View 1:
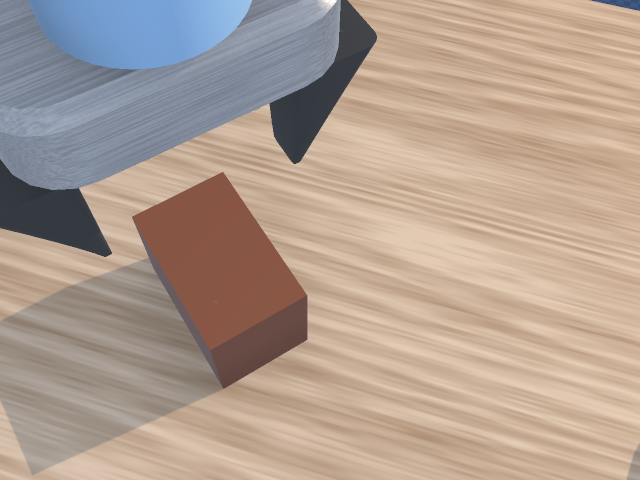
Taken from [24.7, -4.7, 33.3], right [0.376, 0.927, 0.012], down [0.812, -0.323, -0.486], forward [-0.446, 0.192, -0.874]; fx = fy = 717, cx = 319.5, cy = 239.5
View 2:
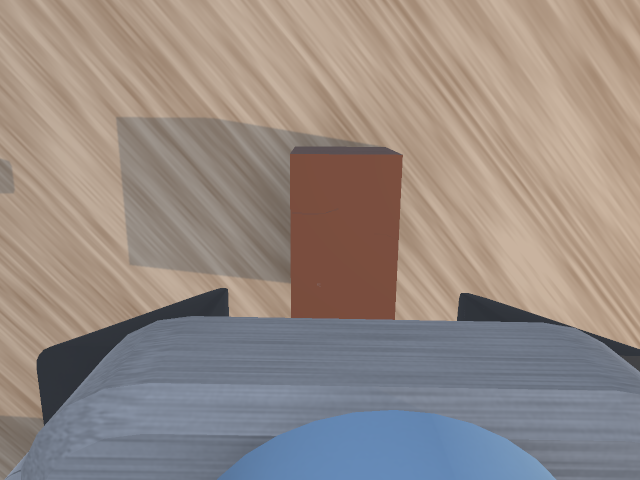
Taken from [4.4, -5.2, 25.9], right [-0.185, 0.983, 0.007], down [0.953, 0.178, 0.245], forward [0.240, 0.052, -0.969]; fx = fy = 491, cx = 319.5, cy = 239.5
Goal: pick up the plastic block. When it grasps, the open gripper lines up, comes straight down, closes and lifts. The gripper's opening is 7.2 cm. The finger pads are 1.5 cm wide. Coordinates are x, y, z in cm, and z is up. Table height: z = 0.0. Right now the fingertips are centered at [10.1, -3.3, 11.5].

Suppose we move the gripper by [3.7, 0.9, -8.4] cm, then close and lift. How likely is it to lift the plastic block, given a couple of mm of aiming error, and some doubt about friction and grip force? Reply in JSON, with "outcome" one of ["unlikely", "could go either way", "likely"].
{"outcome": "could go either way"}
